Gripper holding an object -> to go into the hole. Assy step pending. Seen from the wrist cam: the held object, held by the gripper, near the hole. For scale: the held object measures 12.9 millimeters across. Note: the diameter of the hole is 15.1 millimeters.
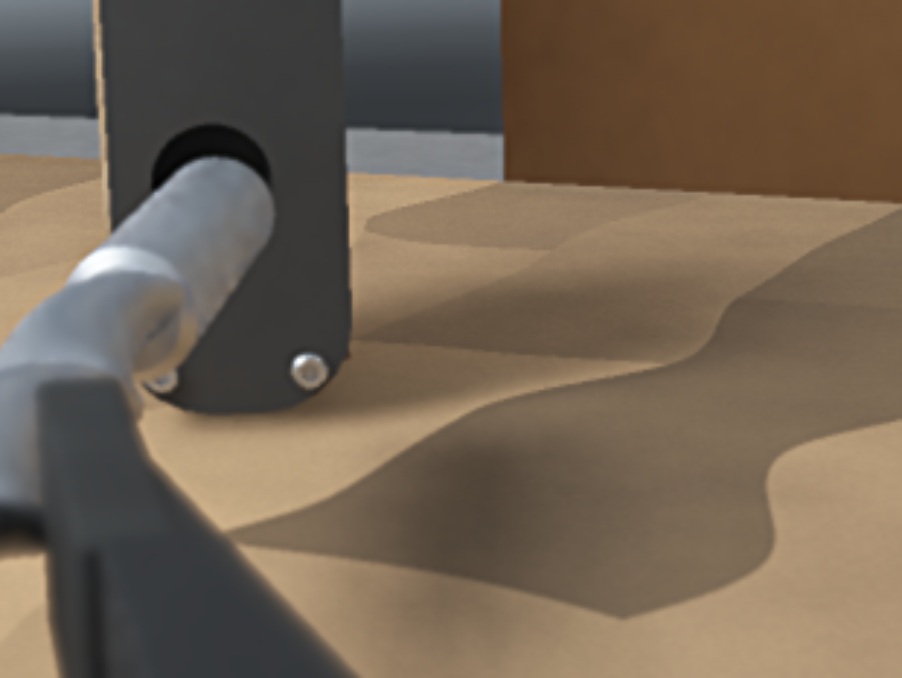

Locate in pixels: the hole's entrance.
[211, 182]

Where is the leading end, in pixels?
[219, 211]

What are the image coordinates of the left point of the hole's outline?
[150, 181]

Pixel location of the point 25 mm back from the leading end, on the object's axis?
[180, 255]

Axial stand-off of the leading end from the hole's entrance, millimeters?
Hard to tell from nearly end-on: probably 11 to 40 mm. A side view would settle it.

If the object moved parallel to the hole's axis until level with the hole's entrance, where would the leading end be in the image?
[214, 176]

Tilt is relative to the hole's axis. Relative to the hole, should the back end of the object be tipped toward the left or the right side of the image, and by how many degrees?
Toward the right side, 10 degrees

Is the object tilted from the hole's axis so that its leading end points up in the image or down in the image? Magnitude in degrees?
1° up

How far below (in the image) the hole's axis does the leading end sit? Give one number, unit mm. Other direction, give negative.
-0.9

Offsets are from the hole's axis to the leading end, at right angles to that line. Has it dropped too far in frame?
No
